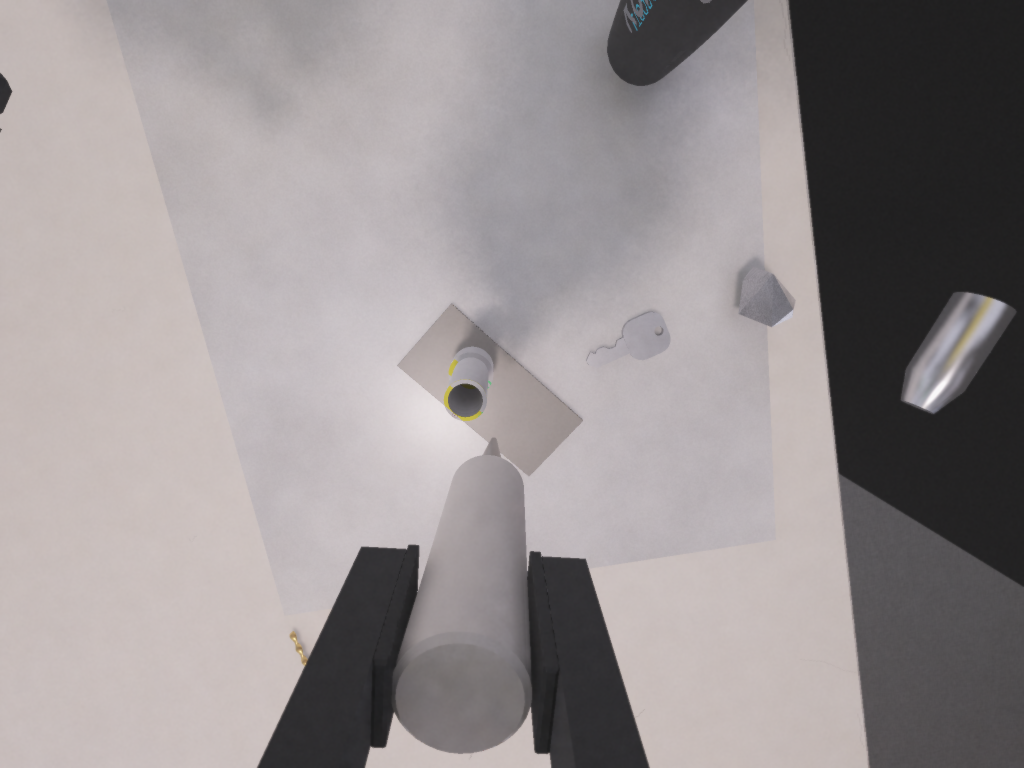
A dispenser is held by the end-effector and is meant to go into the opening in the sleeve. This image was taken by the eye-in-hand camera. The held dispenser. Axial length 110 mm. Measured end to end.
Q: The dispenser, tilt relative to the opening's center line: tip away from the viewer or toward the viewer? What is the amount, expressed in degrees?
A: Away, 1°

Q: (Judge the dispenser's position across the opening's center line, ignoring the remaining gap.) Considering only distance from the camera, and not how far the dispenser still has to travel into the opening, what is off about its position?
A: It is too far from the camera

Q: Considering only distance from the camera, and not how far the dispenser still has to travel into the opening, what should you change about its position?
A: Move it closer to the camera

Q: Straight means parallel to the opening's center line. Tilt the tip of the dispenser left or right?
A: Left
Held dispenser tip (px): (493, 440)
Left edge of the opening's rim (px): (447, 398)
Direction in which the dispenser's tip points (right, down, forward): [0.01, -0.21, 0.98]
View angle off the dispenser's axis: 18°
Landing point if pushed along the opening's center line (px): (493, 440)
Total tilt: 2°
